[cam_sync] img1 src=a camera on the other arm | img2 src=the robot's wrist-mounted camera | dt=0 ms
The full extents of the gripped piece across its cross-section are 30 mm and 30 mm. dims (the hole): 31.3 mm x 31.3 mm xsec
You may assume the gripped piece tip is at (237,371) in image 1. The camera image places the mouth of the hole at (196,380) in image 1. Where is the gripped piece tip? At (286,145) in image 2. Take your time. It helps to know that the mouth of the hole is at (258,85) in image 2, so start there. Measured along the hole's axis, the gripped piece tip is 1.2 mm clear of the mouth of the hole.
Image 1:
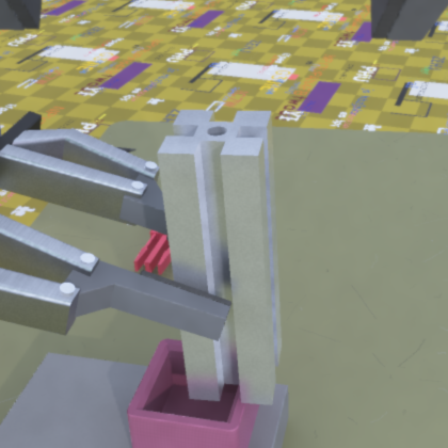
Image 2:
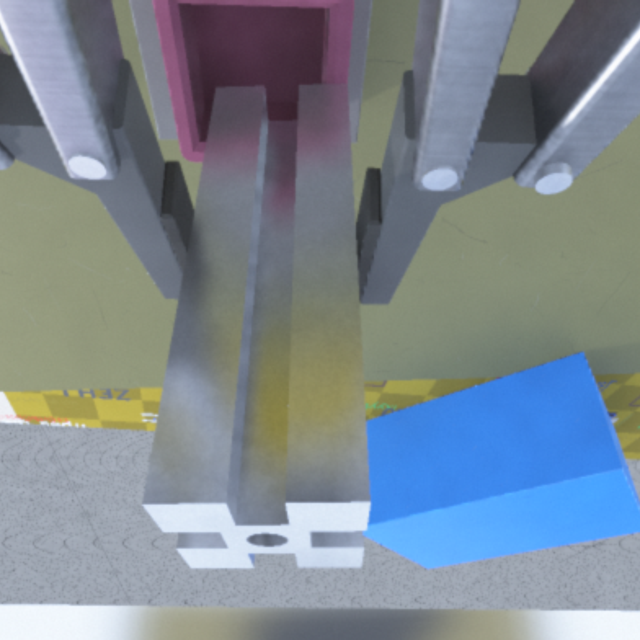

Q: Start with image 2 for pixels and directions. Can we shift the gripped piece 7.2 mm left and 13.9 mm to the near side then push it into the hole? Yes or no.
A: No. Turn the gripped piece 4° clockwise, as seen from its rear end. Then make that move, and push it straight in.
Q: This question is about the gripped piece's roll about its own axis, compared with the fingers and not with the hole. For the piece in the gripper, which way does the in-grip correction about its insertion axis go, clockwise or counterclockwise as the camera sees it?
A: clockwise
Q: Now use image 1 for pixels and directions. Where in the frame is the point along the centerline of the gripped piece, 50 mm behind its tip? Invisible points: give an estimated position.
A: (228,263)
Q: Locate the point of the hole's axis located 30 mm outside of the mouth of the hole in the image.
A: (190,317)
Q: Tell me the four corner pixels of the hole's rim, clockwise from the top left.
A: (169,346), (246,357), (226,419), (141,406)
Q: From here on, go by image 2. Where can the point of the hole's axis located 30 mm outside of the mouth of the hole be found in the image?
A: (253,169)
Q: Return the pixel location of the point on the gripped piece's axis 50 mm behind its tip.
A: (279,294)
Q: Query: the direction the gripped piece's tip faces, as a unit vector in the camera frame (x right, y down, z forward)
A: [0.00, -0.84, 0.54]
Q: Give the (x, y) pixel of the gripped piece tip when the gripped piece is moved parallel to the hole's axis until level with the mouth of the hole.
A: (286,142)
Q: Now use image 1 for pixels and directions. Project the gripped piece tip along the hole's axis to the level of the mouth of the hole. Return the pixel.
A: (237,373)
